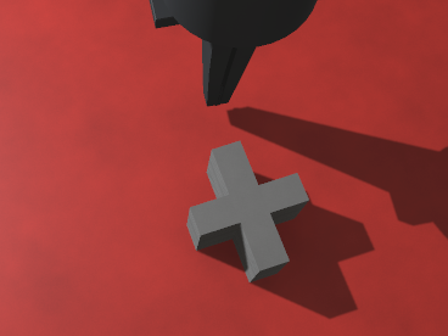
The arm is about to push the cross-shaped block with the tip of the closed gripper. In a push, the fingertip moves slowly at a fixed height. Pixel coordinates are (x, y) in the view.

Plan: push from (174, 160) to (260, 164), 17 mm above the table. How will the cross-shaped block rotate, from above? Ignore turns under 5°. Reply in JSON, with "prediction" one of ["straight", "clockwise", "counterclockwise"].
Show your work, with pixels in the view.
In the view, it goes mostly right.
The center of mass is at (244, 213).
The push's line passes above the center of mass.
Pushing right, above the center of mass, turns it clockwise.
Answer: {"prediction": "clockwise"}
